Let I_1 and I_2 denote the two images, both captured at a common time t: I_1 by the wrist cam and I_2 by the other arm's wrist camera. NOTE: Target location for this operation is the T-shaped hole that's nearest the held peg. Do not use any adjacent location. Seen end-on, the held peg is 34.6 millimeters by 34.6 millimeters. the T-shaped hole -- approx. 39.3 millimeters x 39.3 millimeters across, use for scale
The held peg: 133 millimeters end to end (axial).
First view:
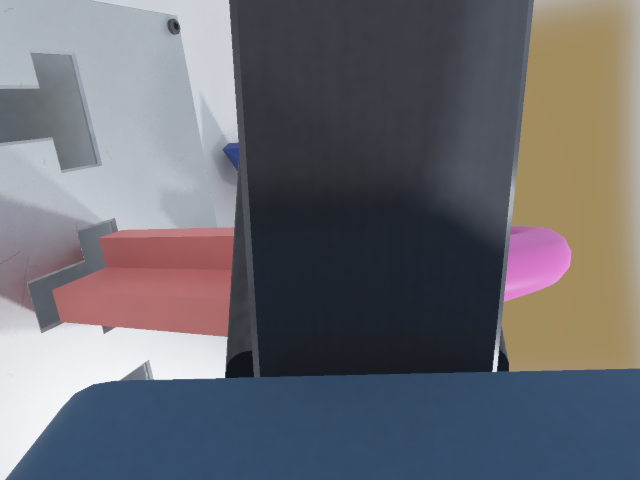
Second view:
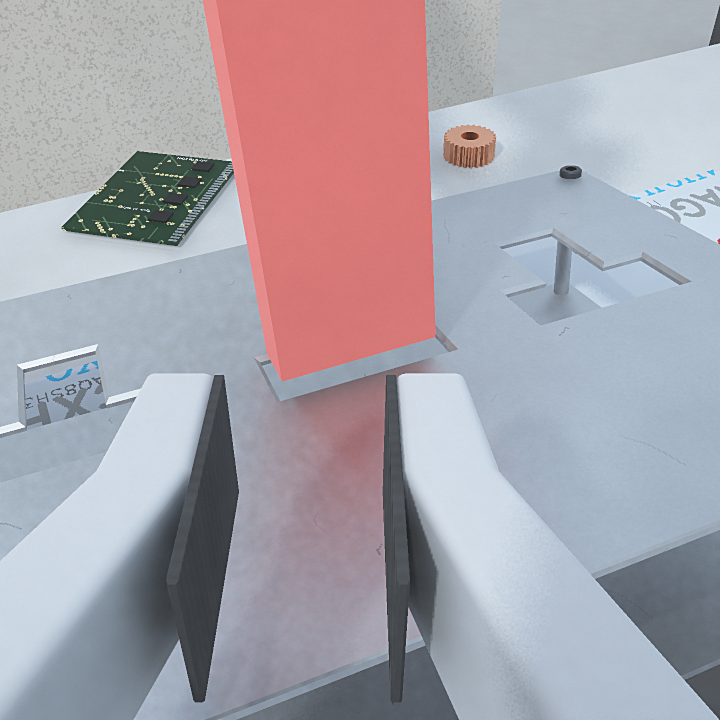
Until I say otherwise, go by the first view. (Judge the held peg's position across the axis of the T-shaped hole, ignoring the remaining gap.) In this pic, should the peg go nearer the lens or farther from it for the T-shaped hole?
Nearer
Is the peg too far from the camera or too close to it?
Too far from the camera, by 2 mm.
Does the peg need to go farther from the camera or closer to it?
Closer to the camera, by 2 mm.
